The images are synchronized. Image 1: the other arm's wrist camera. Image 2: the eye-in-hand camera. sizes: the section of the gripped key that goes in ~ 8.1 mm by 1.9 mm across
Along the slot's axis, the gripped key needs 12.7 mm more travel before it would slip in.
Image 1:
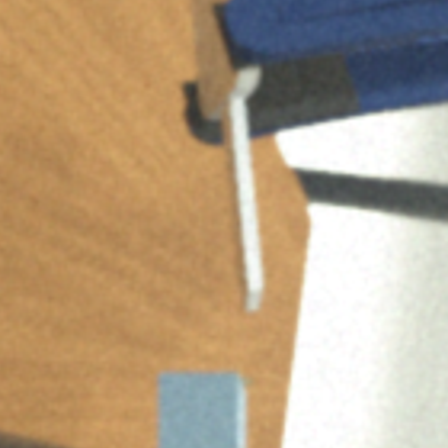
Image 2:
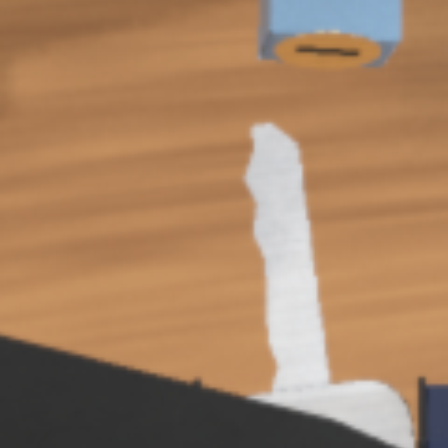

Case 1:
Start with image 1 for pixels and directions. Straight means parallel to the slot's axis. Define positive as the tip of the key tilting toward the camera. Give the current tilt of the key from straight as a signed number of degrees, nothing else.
-9

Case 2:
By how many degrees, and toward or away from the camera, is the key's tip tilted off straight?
9 degrees, away from the camera.

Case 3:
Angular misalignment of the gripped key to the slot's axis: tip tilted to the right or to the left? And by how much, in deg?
Right, 6°

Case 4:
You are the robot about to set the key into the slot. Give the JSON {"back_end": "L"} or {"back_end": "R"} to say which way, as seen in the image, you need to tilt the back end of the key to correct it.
{"back_end": "R"}

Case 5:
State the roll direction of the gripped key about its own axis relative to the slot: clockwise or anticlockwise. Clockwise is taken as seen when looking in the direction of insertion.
Anticlockwise

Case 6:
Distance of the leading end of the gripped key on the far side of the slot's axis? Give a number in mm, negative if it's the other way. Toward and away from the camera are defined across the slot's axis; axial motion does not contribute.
+8.8
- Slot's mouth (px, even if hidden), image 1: [204, 381]
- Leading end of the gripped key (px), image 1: [250, 310]
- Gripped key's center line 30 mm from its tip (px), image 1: [231, 121]
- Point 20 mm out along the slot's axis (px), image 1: [206, 248]
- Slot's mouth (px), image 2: [328, 51]
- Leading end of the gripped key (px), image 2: [262, 125]
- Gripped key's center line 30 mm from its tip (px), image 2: [295, 366]
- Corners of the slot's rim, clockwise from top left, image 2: [298, 46], [361, 50], [357, 56], [295, 51]
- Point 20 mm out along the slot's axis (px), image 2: [326, 197]
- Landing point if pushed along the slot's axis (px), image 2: [265, 29]
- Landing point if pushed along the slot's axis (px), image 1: [250, 391]

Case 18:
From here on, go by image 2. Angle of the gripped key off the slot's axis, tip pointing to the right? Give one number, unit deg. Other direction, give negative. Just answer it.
-8

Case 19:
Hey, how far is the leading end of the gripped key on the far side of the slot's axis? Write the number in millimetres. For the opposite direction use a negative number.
-7.6
